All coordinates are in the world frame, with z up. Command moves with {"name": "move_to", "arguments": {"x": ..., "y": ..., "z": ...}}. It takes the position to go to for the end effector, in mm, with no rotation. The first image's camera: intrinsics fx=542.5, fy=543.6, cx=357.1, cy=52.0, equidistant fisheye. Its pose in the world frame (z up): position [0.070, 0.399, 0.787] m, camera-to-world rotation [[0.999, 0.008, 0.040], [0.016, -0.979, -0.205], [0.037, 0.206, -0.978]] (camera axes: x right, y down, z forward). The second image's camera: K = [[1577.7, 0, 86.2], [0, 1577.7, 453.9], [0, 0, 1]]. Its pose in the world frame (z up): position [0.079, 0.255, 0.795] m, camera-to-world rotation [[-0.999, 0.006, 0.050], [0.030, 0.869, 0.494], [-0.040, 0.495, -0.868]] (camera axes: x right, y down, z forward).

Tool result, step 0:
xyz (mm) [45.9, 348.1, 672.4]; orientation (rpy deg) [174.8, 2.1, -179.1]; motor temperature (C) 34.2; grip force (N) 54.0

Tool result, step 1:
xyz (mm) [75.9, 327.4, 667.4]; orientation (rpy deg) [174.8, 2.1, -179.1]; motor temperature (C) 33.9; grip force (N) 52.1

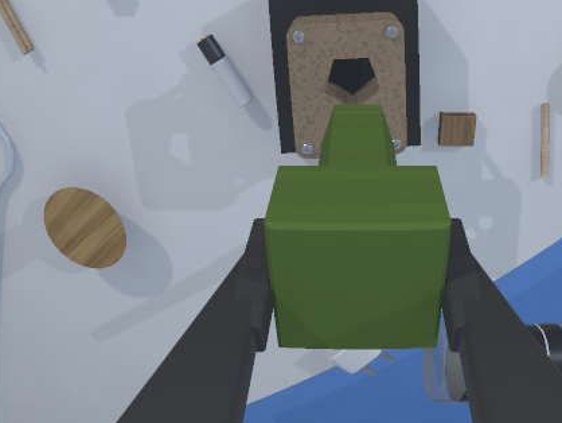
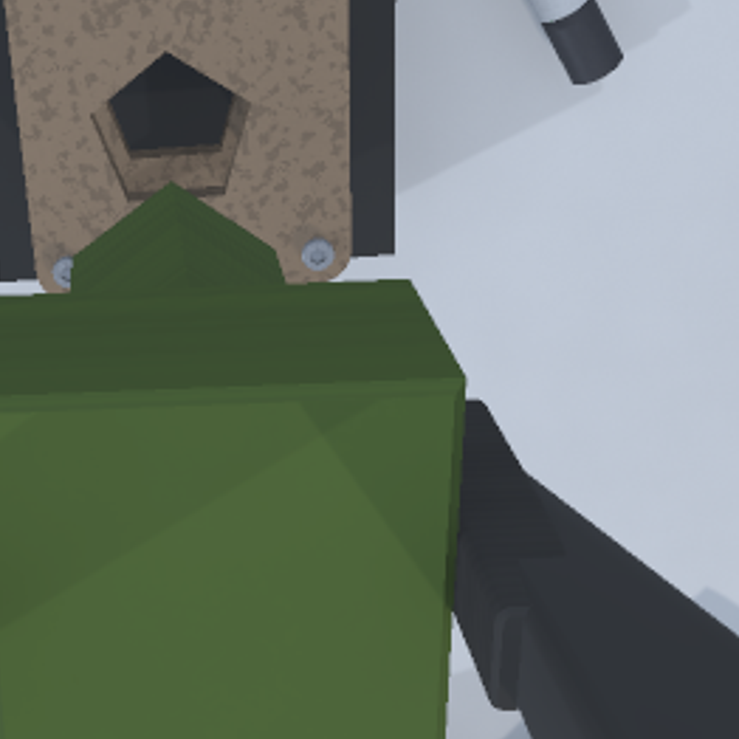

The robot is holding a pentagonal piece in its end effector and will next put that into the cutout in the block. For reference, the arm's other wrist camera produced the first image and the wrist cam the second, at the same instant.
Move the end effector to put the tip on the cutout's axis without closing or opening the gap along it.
{"name": "move_to", "arguments": {"x": 75.7, "y": 328.6, "z": 667.4}}

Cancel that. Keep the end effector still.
{"name": "move_to", "arguments": {"x": 75.9, "y": 327.4, "z": 667.4}}

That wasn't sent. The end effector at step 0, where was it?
[45.9, 348.1, 672.4]
